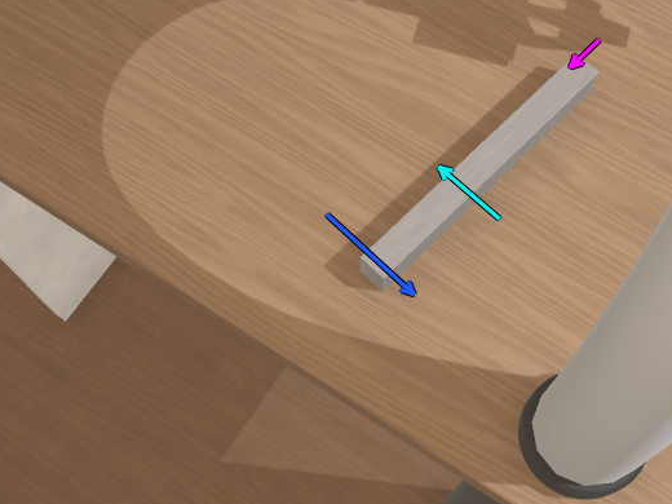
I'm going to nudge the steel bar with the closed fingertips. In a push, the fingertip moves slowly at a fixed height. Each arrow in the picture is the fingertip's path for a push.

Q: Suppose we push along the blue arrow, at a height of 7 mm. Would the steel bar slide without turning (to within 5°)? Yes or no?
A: No
